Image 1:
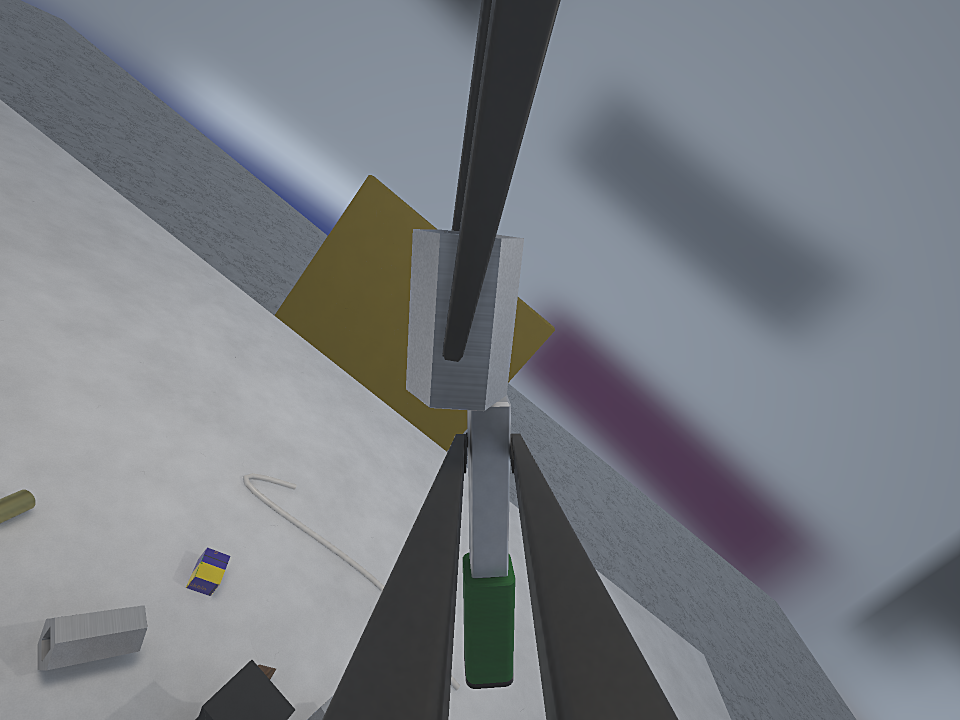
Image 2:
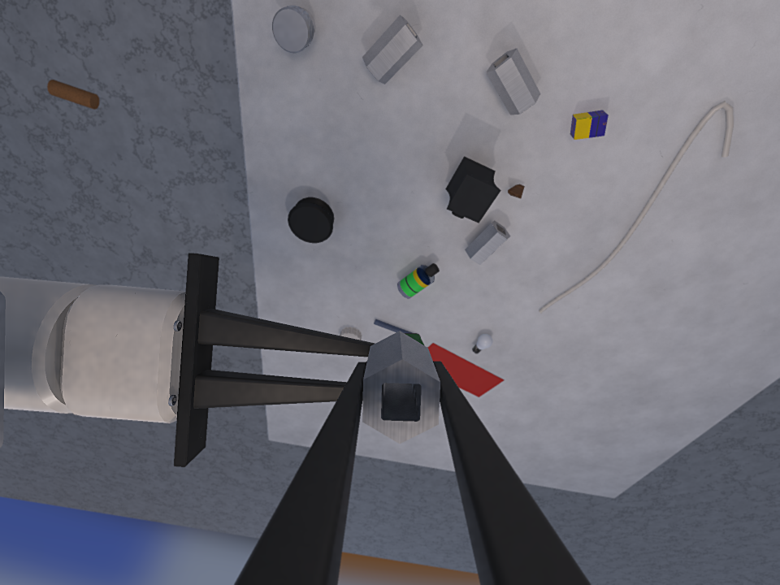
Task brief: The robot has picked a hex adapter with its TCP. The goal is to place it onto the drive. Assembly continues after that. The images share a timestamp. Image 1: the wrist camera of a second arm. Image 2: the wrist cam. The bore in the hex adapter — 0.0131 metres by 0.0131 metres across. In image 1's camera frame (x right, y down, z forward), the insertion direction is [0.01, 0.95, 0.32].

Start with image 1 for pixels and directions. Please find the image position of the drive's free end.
[488, 396]
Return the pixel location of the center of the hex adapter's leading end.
[456, 393]
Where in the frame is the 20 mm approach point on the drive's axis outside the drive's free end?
[488, 334]
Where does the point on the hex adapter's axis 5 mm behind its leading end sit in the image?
[457, 376]
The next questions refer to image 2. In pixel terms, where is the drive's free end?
[417, 383]
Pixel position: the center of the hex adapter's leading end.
[398, 362]
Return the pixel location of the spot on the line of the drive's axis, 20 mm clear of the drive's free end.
[419, 395]
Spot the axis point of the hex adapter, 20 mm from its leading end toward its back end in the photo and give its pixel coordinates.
[399, 377]
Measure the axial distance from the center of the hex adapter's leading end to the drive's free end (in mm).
5 mm
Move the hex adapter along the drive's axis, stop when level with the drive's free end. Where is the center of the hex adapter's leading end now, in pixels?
[398, 360]
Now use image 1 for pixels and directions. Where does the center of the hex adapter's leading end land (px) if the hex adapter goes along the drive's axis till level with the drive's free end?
[456, 407]
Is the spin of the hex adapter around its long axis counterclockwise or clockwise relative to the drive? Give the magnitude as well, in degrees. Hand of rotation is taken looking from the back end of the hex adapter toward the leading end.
clockwise, 2 degrees
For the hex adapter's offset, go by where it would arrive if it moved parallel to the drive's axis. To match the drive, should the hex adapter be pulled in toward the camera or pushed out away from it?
Pushed out
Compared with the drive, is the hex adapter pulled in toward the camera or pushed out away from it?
Pulled in
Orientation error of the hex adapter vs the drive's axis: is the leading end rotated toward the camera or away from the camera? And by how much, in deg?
toward, 1 degree
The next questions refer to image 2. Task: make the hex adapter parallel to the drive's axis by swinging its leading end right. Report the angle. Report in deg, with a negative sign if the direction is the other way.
0
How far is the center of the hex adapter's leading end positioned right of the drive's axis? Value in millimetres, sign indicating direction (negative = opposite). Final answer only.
-9
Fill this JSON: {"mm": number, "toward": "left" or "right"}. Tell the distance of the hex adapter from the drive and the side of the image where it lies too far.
{"mm": 9, "toward": "left"}
